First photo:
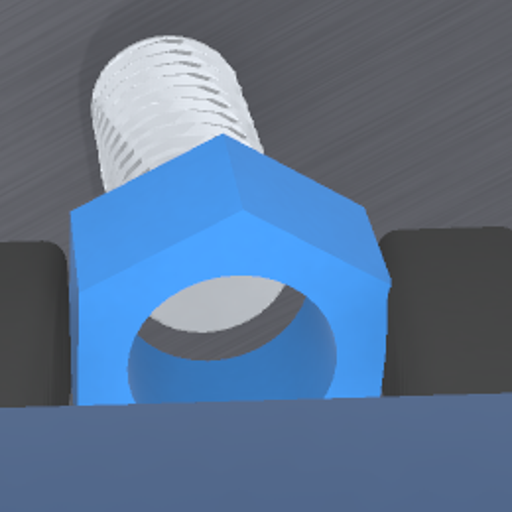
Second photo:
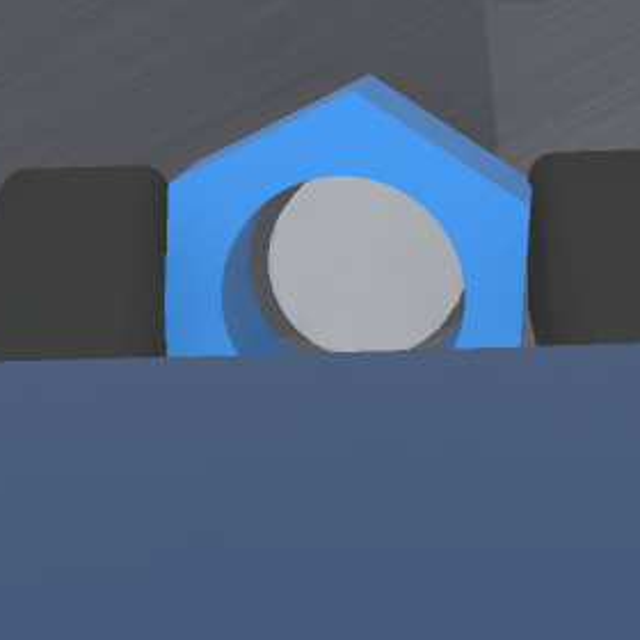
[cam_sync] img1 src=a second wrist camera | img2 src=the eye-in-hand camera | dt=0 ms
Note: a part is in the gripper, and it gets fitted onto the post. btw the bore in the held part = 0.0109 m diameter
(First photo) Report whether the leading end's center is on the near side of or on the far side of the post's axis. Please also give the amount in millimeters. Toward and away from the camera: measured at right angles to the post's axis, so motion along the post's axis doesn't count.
0.2 mm to the far side
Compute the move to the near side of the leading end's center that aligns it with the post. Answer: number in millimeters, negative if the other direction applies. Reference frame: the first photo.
0.2
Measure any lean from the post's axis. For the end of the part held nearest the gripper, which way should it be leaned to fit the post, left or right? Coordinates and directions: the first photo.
right
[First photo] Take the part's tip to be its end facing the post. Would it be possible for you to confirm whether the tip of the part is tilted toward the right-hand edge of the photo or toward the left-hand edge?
It is tilted toward the right-hand edge.
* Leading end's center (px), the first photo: [213, 279]
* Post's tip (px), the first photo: [209, 263]
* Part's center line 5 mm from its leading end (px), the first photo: [224, 328]
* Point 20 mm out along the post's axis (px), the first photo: [271, 484]
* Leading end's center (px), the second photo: [360, 264]
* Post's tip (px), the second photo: [364, 263]
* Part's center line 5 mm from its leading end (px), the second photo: [350, 283]
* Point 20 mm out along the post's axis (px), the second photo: [301, 345]
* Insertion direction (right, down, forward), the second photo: [0.15, -0.17, 0.97]
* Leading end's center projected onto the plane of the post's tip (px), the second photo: [363, 260]
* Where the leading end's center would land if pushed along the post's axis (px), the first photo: [209, 266]
